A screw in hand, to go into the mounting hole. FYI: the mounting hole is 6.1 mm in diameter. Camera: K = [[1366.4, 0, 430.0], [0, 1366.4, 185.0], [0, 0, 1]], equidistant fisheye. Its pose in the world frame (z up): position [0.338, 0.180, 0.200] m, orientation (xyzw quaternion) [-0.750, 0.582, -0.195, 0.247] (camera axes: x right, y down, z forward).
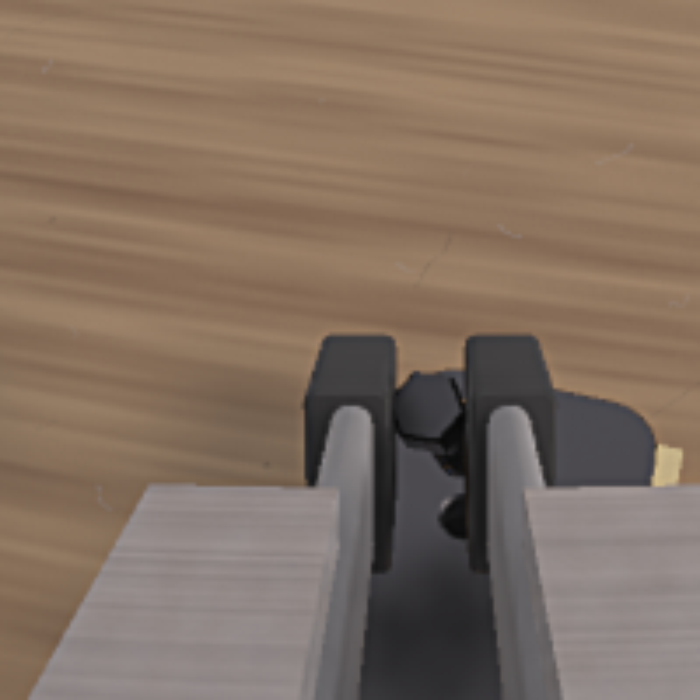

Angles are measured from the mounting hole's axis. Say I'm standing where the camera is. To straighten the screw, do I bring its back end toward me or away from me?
Away

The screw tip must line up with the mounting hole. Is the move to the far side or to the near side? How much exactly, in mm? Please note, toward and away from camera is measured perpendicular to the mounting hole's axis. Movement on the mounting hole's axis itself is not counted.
Near side, 0.7 mm

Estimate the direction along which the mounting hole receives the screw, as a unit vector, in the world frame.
[0.00, 0.00, -1.00]

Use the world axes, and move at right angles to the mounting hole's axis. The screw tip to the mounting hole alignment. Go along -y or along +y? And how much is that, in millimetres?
-y, 1.1 mm

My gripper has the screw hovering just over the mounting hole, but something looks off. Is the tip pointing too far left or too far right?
Too far right.

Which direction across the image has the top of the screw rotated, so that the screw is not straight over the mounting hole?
Left

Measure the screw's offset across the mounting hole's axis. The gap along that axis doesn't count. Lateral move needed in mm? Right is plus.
1.0 mm

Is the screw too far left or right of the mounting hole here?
left

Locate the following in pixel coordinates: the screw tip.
(459, 459)

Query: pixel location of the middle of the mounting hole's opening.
(463, 516)

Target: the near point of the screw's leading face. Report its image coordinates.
(458, 478)

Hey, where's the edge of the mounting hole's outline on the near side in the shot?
(461, 536)

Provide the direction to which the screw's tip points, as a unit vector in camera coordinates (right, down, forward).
[0.16, 0.42, 0.89]

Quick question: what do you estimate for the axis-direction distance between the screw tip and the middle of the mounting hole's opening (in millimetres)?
17.0 mm

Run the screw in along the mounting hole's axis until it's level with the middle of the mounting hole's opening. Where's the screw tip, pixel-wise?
(456, 511)
